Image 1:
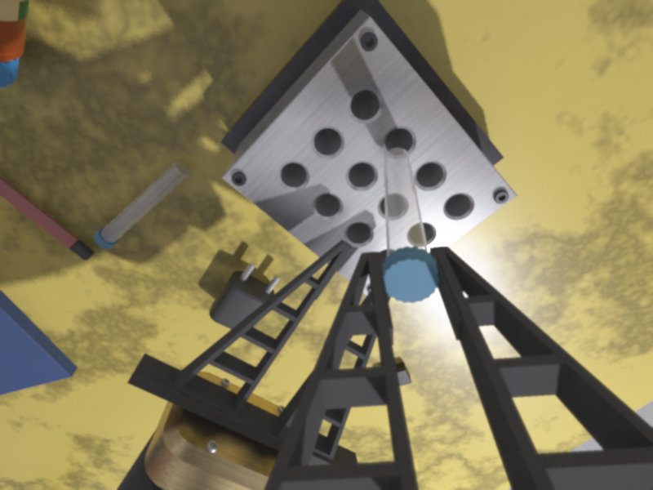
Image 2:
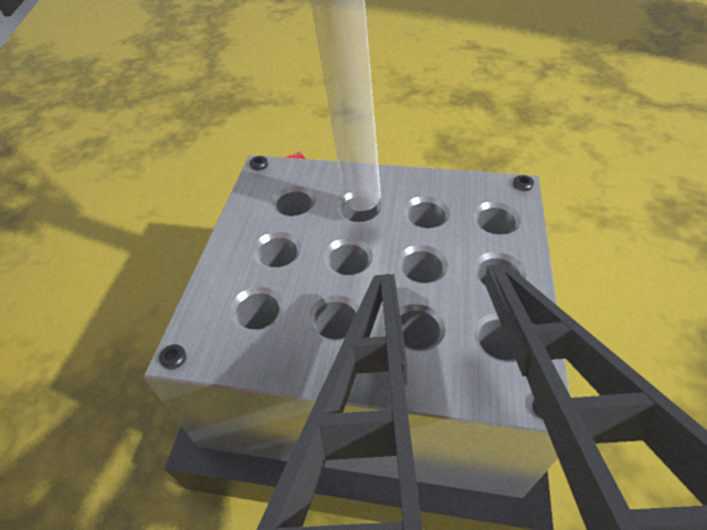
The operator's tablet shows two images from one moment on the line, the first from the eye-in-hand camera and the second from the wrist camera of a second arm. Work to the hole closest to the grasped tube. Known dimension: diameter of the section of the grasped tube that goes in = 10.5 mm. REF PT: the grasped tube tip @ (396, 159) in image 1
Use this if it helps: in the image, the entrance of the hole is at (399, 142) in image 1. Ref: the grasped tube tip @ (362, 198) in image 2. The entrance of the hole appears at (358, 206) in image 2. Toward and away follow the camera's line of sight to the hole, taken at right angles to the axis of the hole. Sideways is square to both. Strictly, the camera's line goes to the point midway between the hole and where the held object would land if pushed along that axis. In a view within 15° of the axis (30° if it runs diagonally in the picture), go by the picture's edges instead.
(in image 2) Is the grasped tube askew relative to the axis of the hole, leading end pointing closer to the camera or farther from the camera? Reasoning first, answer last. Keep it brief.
Leading end at (362, 198)
50 mm back along its center line: (341, 27)
If it were straight, that would be at (359, 19)
The difference has a component of 6.5 px closer to the camera
At about 2.12 px/mm, that's 6.5 / 2.12 = 3.1 mm
Its tail end leans asin(3.1 / 50) = 4° that way, so its leading end points farther from the camera
Answer: farther
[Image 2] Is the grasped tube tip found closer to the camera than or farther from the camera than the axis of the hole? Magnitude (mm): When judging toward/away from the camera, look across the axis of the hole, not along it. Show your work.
Image 2: leading end at (362, 198), hole at (358, 206)
Image 1: leading end at (396, 159), hole at (399, 142)
Let g be the gap along the axis, d the offset away from image 2's camera, and s the offset to the right in image 2
s ≈ 1.1 mm
In image 2 it looks 2.2 mm out along the axis: 0.73 g + 0.68 d = 2.2
In image 1 it looks -3.6 mm across the axis (right is positive): 0.9 d + 0.44 s = -3.6
Solving: g = 7.2 mm, d = -4.5 mm
Answer: 4.5 mm closer
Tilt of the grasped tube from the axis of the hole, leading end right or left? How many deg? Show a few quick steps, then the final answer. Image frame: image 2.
Leading end at (362, 198)
50 mm back along its center line: (341, 27)
If it were straight, that would be at (359, 19)
The difference has a component of 18.5 px left
At about 4.82 px/mm, that's 18.5 / 4.82 = 3.8 mm
Its tail end leans asin(3.8 / 50) = 4° that way, so its leading end points right
Answer: 4° right
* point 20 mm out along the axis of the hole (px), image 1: (407, 161)
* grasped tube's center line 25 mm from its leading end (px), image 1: (399, 186)
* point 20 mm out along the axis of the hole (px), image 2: (357, 152)
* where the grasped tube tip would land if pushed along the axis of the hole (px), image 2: (362, 216)
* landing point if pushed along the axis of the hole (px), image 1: (394, 153)
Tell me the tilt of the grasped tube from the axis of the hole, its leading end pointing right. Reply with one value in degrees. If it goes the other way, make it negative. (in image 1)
5
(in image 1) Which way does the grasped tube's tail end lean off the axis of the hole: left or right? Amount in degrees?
5° left
